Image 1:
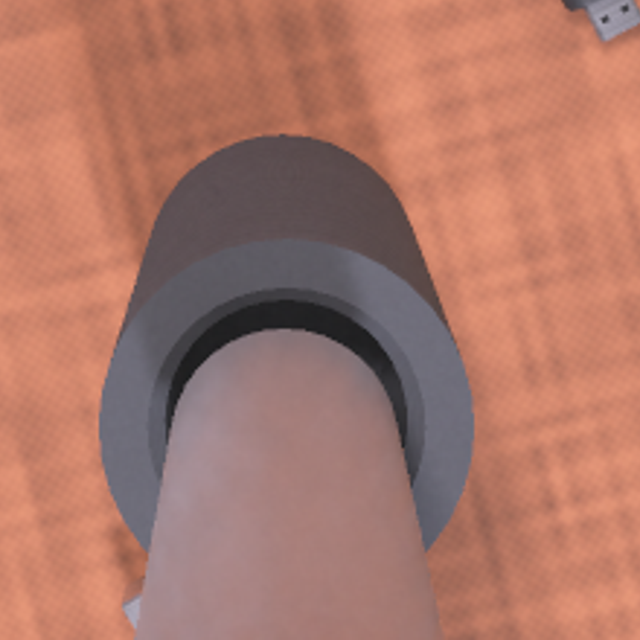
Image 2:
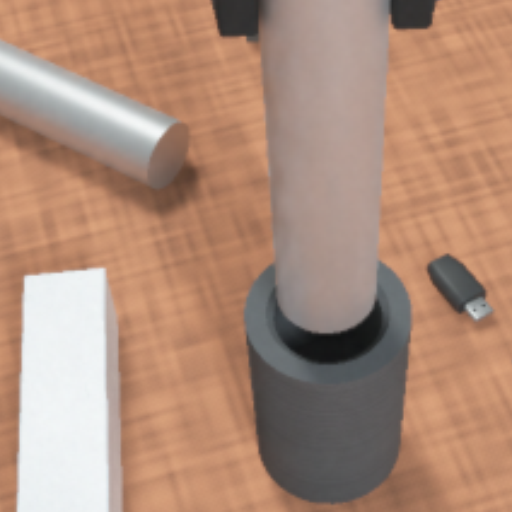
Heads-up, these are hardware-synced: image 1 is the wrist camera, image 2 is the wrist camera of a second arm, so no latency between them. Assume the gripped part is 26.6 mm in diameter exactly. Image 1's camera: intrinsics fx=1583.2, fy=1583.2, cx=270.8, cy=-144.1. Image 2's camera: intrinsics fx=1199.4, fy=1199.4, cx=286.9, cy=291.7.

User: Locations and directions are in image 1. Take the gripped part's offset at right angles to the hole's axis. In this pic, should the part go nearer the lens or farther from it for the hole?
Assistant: Farther
